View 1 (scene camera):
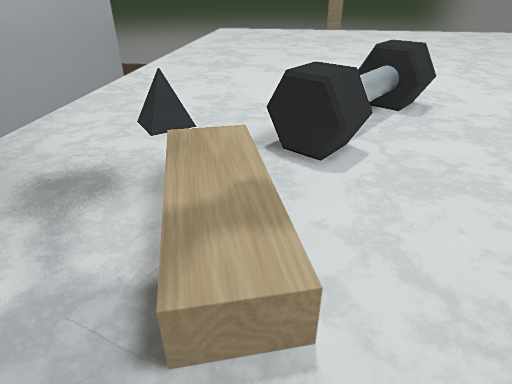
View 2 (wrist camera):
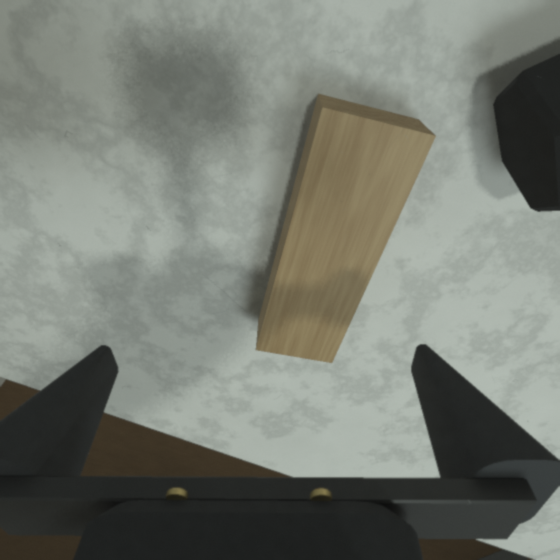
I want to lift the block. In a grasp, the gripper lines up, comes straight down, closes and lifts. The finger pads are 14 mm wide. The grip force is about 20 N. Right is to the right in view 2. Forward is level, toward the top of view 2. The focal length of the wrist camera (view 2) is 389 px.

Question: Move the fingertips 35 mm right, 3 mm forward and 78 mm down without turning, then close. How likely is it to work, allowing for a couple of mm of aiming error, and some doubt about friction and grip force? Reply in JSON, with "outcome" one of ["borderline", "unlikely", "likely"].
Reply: {"outcome": "borderline"}

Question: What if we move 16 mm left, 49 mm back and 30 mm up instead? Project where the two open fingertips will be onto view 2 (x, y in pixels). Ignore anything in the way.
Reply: (77, 504) and (363, 506)

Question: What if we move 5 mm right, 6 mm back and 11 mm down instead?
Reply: (140, 347) and (414, 346)

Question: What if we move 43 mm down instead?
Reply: (148, 286) and (387, 284)

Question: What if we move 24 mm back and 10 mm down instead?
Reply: (137, 378) and (395, 378)
